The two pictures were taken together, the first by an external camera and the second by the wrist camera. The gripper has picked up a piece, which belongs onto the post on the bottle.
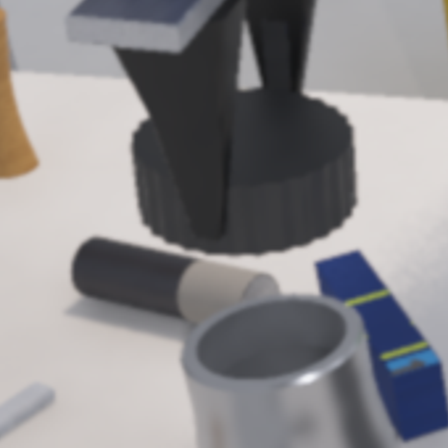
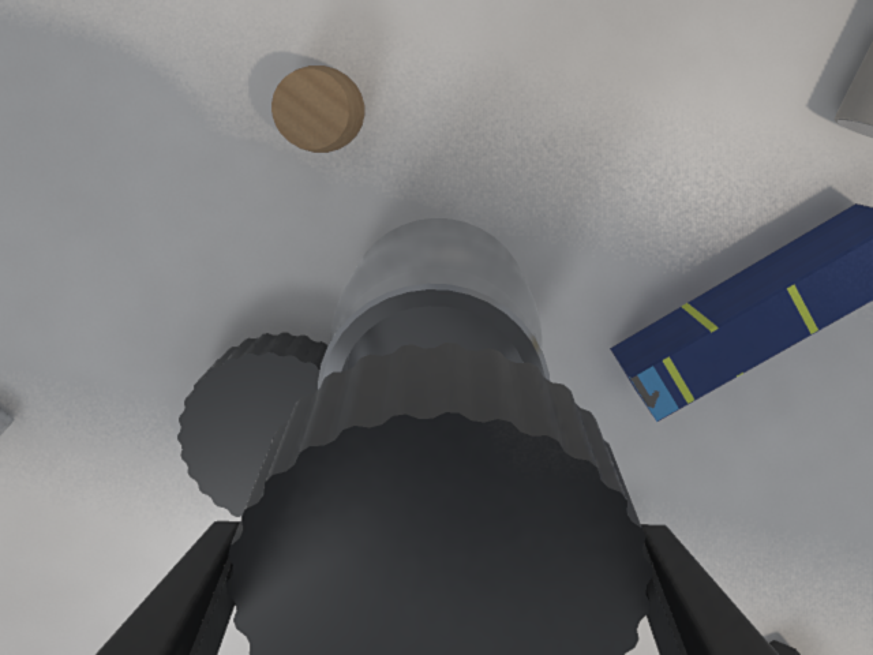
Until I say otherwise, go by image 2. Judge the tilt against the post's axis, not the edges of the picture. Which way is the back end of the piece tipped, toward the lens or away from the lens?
Away from the lens
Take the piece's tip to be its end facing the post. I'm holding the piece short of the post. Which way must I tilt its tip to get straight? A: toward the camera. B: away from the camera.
B
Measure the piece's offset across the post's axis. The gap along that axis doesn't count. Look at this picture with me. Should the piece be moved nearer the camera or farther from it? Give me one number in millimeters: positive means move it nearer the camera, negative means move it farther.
+1.1 mm
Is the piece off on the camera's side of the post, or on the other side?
the other side
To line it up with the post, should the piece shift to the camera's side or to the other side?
the camera's side
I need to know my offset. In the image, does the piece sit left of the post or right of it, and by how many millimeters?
Right of it, 1.5 mm
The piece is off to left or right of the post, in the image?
Right
